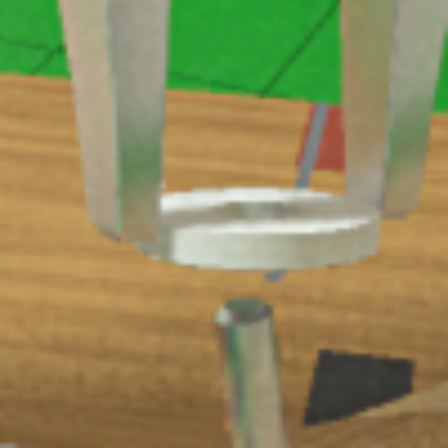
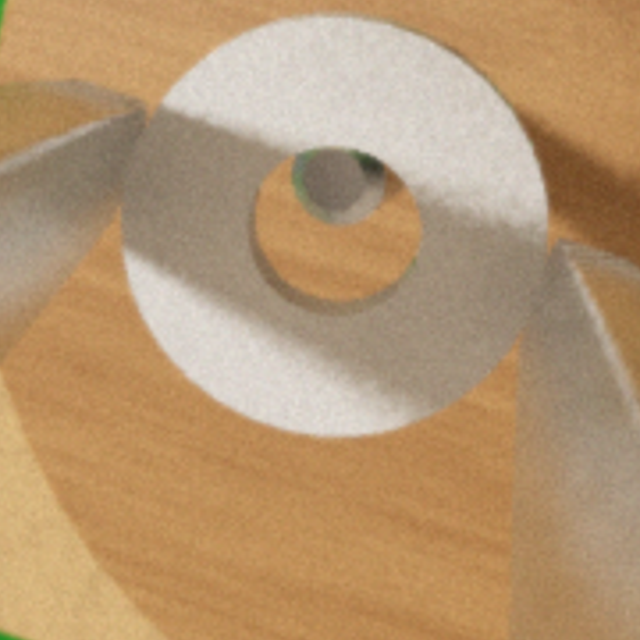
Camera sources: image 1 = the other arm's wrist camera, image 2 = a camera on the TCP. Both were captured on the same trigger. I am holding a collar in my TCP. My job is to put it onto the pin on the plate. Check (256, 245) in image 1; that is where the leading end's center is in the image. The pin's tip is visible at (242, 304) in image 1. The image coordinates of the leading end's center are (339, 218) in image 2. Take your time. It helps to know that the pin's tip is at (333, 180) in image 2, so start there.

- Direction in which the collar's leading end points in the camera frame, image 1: [0.00, 0.98, 0.21]

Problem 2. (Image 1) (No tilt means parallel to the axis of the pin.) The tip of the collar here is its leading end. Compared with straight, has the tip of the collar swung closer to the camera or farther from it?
closer

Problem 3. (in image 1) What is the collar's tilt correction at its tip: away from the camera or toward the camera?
The tip needs 7° away from the camera.
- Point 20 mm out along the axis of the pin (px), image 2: (258, 229)

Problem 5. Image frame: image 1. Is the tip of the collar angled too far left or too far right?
Too far left

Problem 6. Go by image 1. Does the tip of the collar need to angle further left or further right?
Further right
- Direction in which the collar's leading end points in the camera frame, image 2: [0.02, -0.21, 0.98]
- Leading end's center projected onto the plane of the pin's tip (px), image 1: (264, 299)

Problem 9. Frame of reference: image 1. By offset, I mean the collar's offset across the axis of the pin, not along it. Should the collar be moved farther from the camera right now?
No

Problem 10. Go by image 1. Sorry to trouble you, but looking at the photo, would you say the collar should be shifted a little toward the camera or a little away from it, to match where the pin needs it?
toward

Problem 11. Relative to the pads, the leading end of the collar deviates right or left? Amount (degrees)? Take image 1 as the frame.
Unclear from this view: probably between 5° left and 28° right. I'd look again from closer, or from another side.
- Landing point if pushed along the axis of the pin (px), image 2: (364, 200)

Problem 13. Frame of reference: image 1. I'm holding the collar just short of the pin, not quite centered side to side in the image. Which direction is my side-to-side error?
Rightward.

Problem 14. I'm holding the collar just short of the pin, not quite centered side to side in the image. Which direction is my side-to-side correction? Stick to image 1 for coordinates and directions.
Leftward.
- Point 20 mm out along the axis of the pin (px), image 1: (222, 158)
